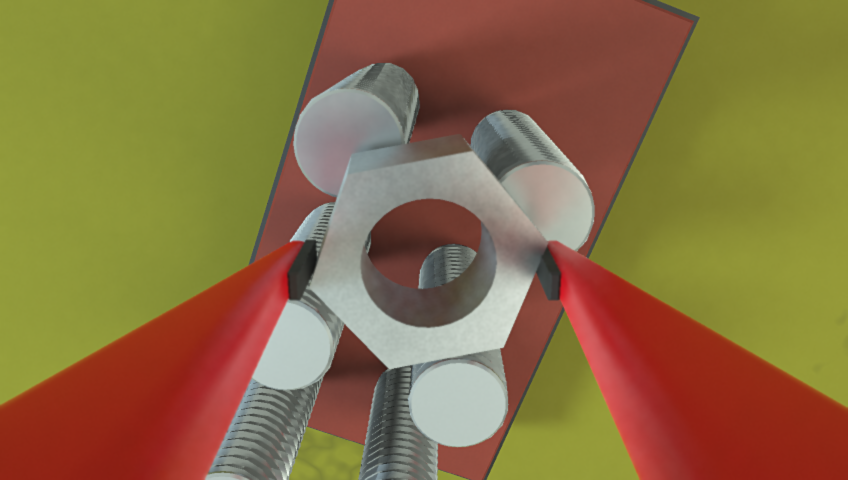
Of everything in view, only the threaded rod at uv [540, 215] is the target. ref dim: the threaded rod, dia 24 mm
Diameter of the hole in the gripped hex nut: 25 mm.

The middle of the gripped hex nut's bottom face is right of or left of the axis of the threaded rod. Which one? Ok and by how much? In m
left, 0.025 m

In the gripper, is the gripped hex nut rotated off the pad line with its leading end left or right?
left

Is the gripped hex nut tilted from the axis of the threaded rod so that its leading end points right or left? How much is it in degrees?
left, 5°

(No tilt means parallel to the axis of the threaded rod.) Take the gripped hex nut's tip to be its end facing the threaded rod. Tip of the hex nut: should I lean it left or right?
Right.

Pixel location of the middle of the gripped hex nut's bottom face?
[422, 233]

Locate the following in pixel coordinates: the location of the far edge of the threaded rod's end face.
[547, 263]

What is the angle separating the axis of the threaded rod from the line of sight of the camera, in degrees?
17°

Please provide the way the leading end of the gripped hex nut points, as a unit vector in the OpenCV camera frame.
[-0.07, -0.30, 0.95]

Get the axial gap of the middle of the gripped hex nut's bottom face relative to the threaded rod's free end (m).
0.002 m

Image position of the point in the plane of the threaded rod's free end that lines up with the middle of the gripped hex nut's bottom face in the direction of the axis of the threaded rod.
[422, 230]
